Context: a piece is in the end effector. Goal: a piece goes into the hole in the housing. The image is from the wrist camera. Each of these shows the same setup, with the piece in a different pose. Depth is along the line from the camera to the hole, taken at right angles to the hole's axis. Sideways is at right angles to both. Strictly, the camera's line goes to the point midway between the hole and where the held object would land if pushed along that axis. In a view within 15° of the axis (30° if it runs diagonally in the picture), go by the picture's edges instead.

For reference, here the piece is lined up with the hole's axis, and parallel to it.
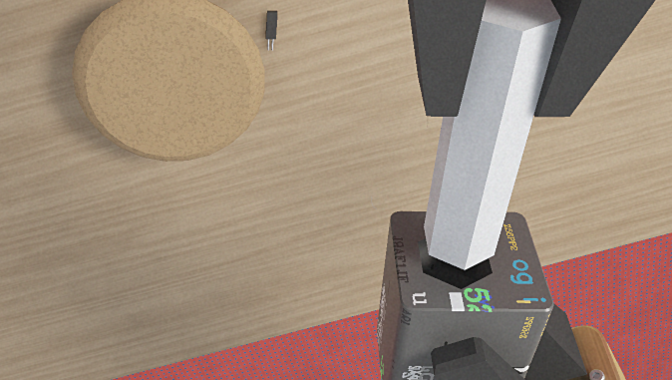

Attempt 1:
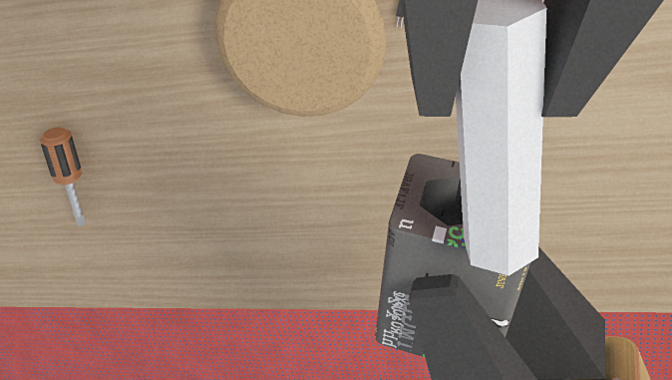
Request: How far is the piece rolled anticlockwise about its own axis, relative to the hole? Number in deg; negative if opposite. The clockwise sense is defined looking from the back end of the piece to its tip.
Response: 18
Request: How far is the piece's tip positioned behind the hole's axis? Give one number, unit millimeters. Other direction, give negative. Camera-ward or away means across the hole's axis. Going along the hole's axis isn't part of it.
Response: -15.9
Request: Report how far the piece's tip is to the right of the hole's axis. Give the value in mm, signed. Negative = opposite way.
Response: 13.4
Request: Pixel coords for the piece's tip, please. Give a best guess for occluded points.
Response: [499, 247]

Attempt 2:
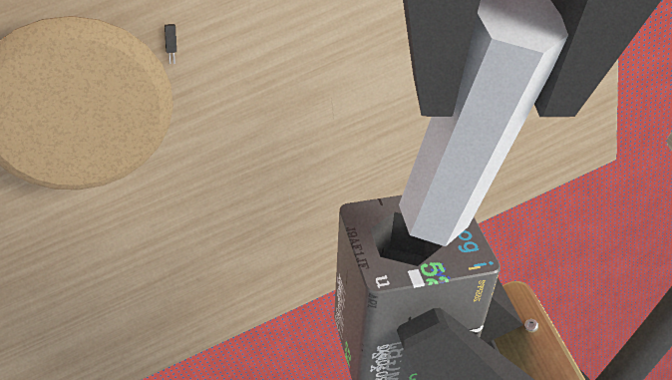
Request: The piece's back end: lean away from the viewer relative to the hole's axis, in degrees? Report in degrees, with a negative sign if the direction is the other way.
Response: -8
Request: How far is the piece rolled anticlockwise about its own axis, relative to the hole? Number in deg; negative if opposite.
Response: 1
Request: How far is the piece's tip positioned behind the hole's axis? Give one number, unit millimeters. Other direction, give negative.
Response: -2.1
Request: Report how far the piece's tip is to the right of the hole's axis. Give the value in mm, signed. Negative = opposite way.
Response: 6.0
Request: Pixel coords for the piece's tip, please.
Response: [433, 215]

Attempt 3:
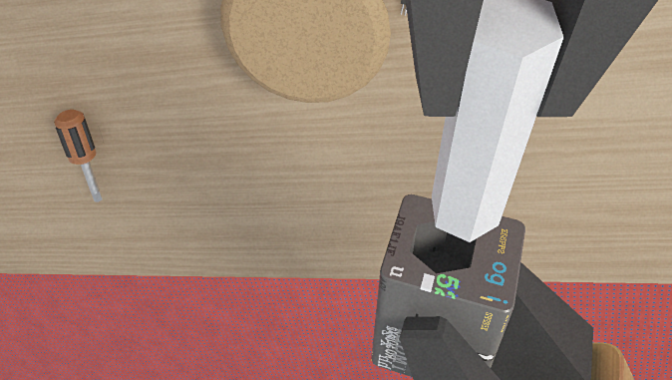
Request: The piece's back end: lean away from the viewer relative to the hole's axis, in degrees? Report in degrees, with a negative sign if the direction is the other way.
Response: -8
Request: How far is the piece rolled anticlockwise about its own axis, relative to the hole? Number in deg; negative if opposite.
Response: 19
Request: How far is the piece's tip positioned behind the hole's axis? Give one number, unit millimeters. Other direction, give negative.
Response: -4.0
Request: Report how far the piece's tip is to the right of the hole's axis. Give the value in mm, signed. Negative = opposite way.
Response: 3.4
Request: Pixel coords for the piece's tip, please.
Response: [464, 210]

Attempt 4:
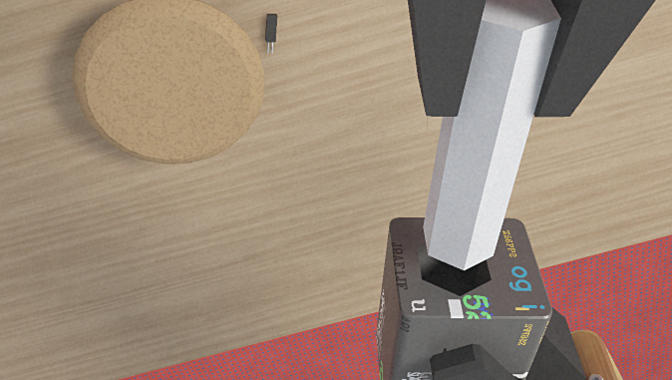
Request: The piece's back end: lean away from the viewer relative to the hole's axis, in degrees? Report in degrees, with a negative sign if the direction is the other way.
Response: 0
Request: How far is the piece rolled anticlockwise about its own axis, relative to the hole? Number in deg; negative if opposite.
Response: 0
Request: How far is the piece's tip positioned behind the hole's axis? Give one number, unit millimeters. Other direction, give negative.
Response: 0.7
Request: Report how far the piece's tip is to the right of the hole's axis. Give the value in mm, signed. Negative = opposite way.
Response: -0.3
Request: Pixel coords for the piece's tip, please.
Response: [457, 241]

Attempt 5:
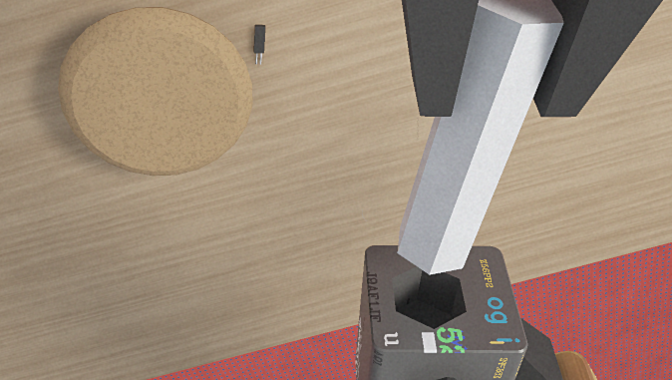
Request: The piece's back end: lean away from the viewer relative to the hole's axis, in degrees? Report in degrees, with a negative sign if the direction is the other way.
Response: 6
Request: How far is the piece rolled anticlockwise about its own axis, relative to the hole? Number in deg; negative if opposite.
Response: -10
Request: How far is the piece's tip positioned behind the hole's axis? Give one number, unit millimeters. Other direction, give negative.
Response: 4.8
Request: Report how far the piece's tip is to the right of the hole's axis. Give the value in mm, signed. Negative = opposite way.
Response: -1.7
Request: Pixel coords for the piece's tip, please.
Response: [430, 247]

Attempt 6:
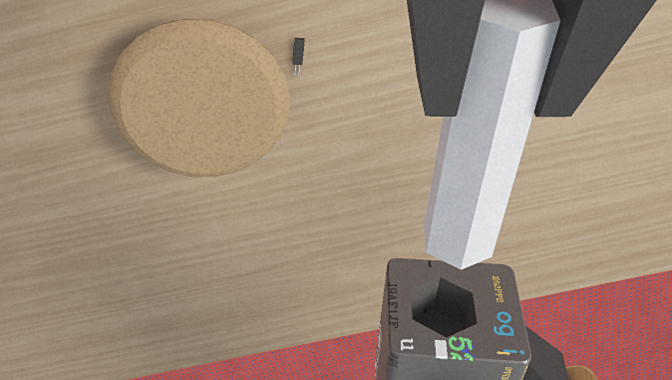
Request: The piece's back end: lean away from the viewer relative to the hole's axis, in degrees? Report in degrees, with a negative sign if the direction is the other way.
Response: 0
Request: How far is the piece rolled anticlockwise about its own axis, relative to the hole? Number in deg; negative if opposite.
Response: 0
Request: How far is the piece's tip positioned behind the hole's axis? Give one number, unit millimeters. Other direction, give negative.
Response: -0.5
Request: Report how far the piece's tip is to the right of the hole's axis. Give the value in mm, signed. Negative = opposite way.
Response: -0.2
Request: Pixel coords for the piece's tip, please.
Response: [457, 240]
